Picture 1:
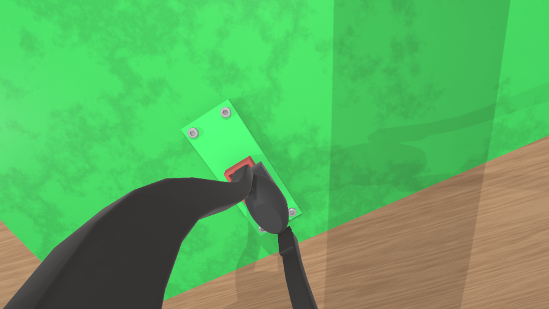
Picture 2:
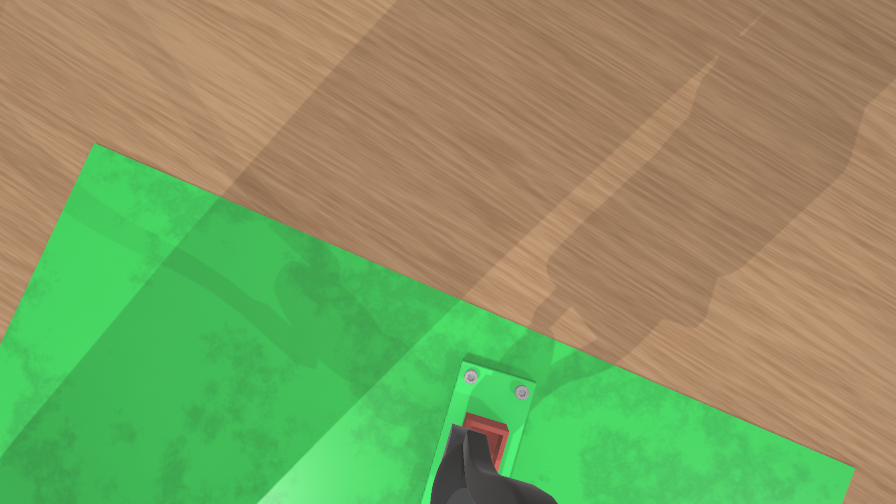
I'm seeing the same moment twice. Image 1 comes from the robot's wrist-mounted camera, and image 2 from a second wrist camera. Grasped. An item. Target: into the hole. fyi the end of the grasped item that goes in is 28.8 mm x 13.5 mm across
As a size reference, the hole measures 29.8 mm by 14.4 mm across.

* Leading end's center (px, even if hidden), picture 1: (264, 184)
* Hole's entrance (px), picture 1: (251, 188)
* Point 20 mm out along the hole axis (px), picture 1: (250, 204)
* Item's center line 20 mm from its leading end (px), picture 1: (266, 201)
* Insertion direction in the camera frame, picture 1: [-0.07, -0.29, 0.96]
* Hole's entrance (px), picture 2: (476, 465)
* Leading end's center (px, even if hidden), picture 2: (457, 461)
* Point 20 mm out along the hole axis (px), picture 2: (480, 494)
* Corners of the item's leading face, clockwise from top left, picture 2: (452, 424), (482, 433), (463, 500), (433, 490)
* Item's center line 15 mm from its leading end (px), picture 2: (458, 481)
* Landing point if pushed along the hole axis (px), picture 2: (457, 457)
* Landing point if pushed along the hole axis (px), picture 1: (263, 182)

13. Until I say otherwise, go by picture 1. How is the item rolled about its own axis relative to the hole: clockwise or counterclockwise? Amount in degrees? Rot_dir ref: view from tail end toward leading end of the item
0 deg

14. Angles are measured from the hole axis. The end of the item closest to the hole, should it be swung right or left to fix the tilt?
It should be swung right.

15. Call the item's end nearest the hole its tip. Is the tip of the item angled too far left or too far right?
Too far left

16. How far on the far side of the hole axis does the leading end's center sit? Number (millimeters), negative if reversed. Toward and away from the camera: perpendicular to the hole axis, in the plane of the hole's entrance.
-4.1

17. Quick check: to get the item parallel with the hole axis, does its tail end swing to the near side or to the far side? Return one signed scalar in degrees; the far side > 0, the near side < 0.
-1

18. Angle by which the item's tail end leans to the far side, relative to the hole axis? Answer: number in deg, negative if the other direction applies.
1

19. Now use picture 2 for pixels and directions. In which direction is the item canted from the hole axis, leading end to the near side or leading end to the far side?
Far side

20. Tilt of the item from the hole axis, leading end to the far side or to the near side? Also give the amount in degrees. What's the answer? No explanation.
Far side, 2 deg
